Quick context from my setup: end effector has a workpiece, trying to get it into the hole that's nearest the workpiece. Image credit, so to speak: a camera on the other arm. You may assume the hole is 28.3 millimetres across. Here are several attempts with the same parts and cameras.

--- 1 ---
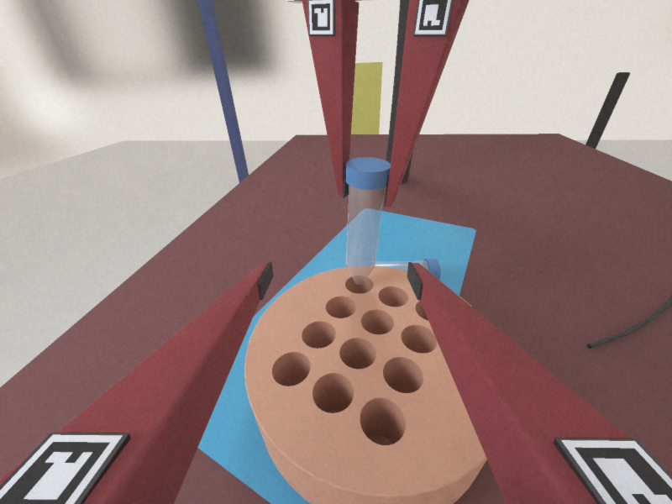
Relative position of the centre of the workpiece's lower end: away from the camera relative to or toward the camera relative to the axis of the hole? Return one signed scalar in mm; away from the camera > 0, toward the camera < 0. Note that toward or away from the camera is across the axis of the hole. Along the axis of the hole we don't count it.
-2
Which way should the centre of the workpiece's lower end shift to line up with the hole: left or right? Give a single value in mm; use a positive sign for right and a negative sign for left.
0
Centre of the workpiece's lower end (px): (358, 282)

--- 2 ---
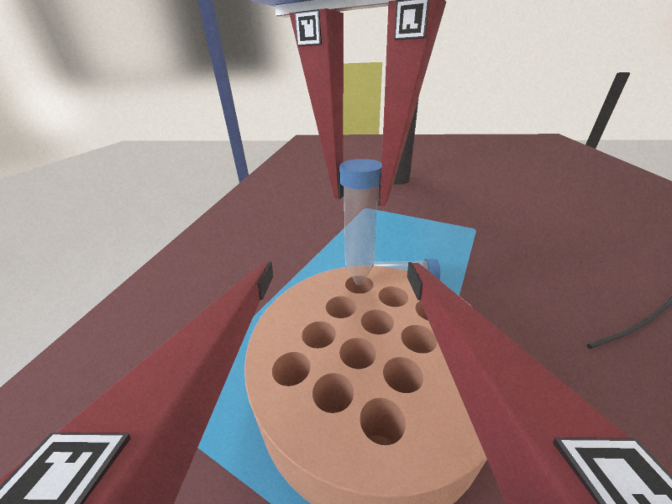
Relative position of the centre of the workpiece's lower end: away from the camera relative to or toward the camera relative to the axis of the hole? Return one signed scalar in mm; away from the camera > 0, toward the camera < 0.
0
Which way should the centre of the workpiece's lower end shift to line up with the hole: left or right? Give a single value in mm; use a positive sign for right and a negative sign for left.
0
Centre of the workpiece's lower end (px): (359, 283)

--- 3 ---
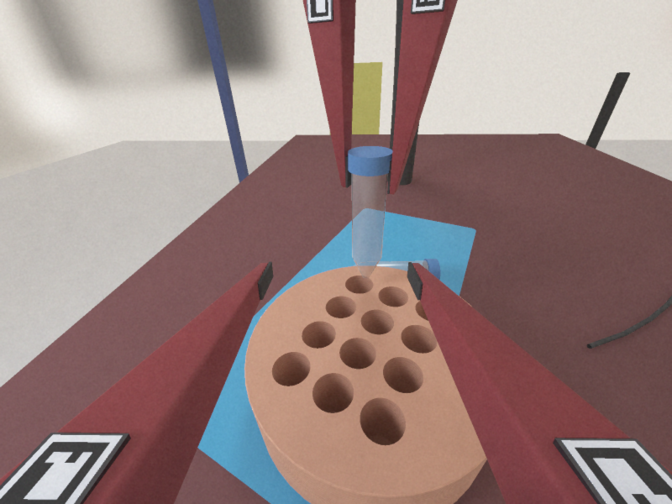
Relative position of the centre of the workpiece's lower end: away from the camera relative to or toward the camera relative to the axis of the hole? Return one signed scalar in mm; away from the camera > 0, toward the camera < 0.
-2
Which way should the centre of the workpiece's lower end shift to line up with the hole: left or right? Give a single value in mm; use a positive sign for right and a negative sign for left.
-7
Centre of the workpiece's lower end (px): (366, 276)

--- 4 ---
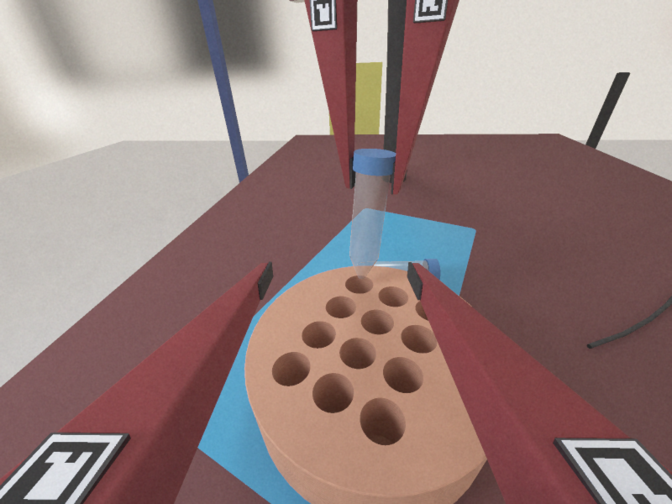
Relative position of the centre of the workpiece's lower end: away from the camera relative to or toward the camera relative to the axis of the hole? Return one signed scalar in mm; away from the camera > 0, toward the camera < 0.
0
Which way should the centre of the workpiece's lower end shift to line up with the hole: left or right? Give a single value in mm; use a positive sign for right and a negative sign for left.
-2
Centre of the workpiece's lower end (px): (361, 277)
